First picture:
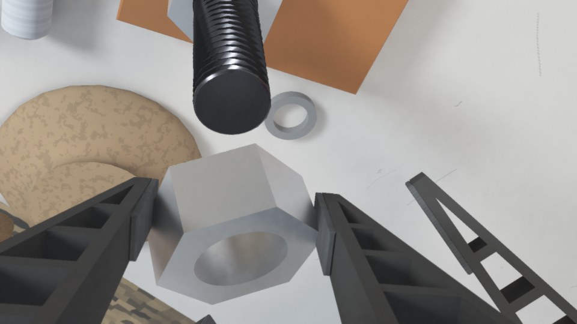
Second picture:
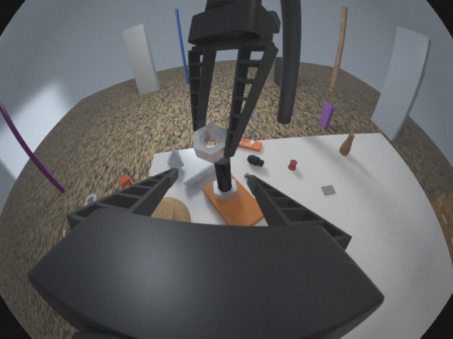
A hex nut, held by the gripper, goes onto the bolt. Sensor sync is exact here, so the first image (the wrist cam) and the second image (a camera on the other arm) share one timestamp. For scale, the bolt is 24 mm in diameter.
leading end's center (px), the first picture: (224, 197)
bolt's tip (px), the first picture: (232, 104)
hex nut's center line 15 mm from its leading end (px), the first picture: (236, 242)
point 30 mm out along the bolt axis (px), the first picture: (237, 169)
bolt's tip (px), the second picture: (221, 158)
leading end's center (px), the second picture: (212, 147)
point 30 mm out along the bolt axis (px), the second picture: (219, 141)
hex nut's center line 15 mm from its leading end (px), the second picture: (210, 140)
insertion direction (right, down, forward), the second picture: [0.06, 0.67, 0.74]
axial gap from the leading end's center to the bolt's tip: 27.4 mm
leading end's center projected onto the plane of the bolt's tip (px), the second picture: (214, 162)
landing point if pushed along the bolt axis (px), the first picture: (221, 137)
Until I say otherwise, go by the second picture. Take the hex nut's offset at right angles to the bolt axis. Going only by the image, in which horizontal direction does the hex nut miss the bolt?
Leftward
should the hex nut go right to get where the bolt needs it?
yes
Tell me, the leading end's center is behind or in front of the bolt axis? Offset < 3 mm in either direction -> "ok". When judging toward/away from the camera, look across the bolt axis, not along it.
in front
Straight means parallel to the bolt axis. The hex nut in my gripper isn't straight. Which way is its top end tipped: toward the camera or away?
Toward the camera.
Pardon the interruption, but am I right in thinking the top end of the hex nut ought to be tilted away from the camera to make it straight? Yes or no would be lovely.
Yes
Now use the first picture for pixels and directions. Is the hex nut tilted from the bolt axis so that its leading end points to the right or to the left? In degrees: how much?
11° left
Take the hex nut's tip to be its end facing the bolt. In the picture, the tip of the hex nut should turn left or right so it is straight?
right
